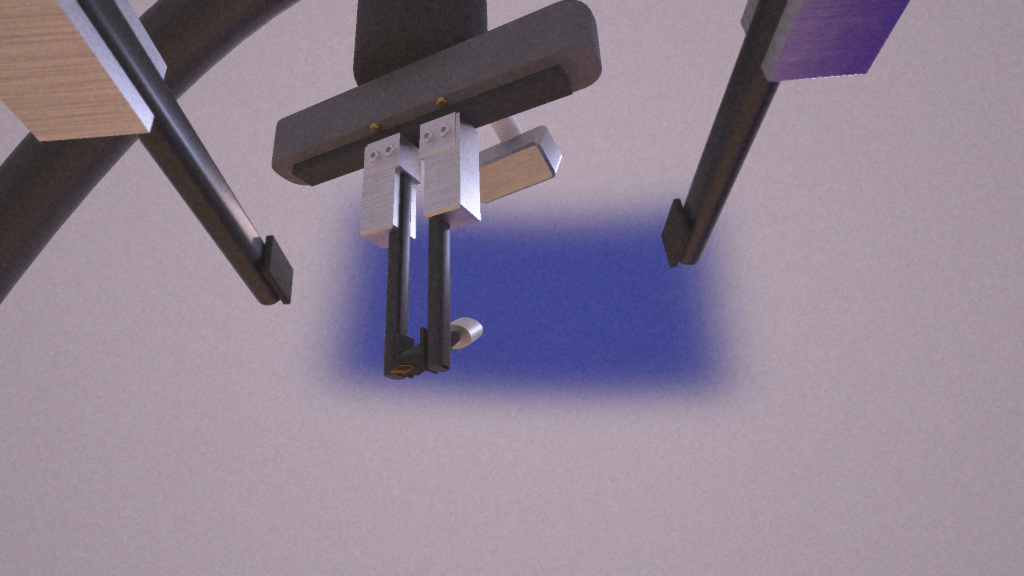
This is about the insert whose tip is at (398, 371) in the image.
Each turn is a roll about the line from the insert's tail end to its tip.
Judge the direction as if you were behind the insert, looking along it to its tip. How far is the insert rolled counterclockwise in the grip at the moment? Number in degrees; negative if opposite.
11
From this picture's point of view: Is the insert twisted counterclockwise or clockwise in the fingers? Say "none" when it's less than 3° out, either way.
clockwise
